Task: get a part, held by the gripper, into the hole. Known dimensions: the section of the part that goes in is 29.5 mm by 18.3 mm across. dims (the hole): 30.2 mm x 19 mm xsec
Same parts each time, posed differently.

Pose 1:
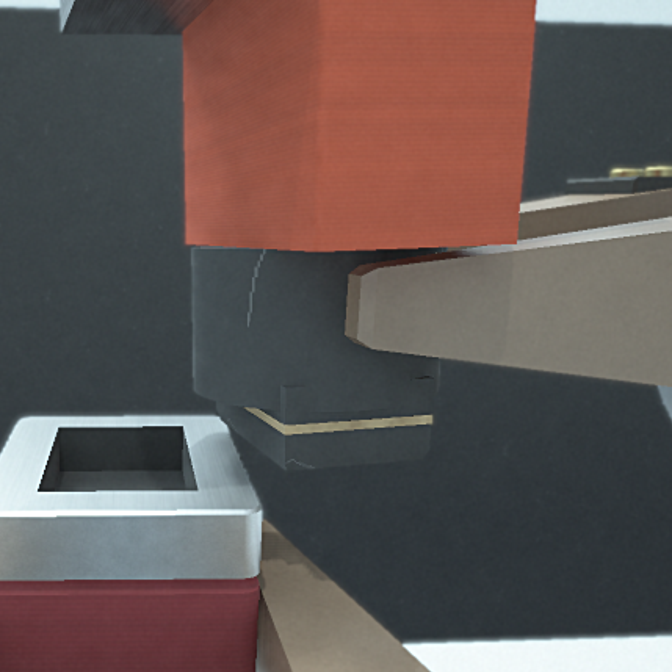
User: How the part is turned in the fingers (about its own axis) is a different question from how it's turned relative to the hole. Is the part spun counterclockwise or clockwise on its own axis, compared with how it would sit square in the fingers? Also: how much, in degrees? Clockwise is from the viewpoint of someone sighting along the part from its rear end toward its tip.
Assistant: 0 deg
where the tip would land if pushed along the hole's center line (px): (310, 452)

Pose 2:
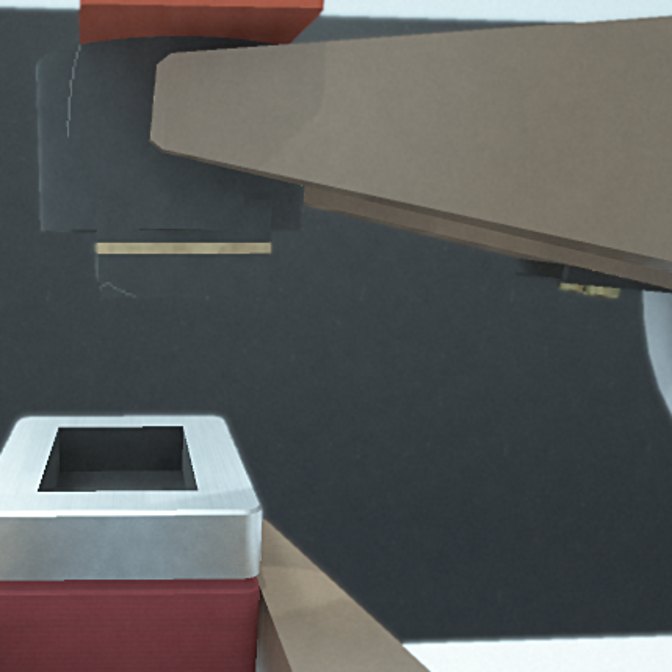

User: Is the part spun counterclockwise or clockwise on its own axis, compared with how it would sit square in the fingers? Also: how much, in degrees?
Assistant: 3 deg counterclockwise
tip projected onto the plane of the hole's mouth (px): (169, 461)

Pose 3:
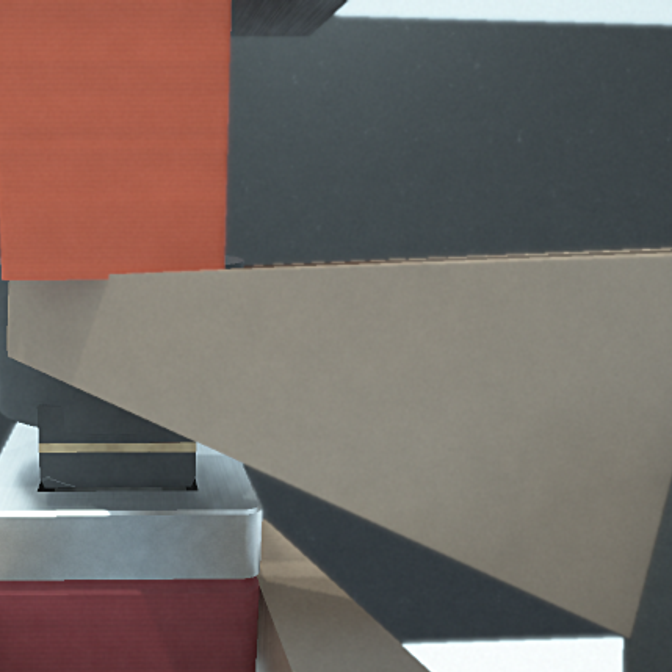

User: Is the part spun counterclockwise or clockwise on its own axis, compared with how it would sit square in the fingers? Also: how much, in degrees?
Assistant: 30 deg counterclockwise
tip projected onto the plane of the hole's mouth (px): (119, 454)

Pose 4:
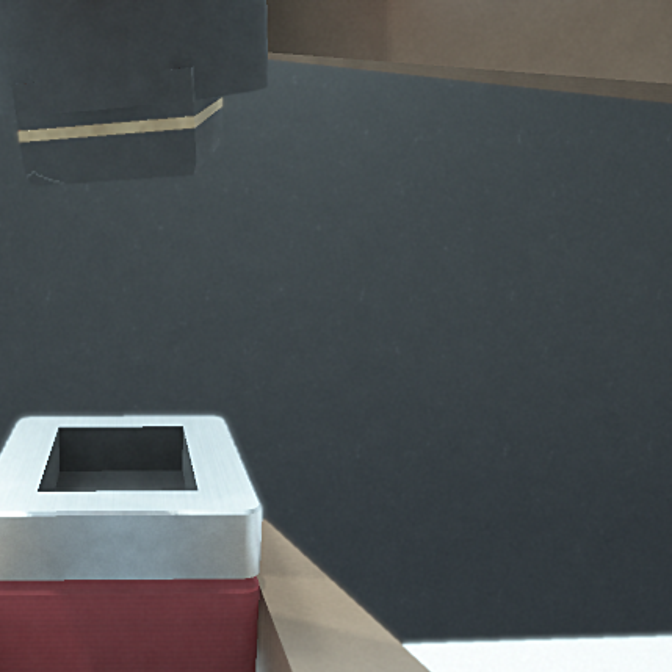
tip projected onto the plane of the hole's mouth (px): (137, 460)

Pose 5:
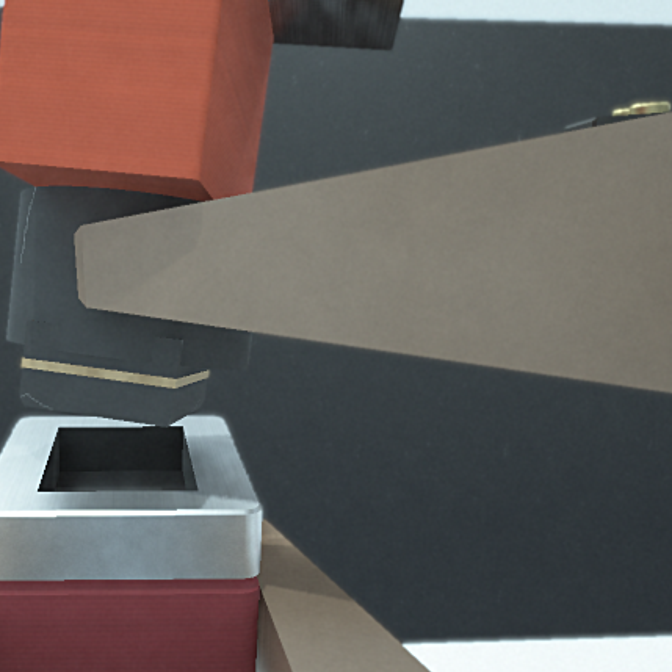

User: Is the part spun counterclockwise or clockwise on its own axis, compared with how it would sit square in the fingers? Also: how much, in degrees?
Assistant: 0 deg
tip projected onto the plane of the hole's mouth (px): (121, 454)

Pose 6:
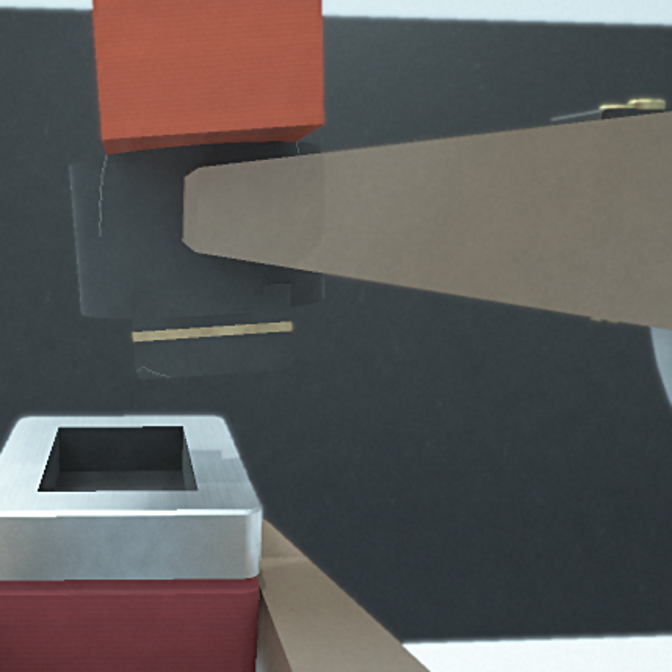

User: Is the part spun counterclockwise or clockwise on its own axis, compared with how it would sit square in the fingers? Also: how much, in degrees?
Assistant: 0 deg
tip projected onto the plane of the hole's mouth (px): (202, 448)
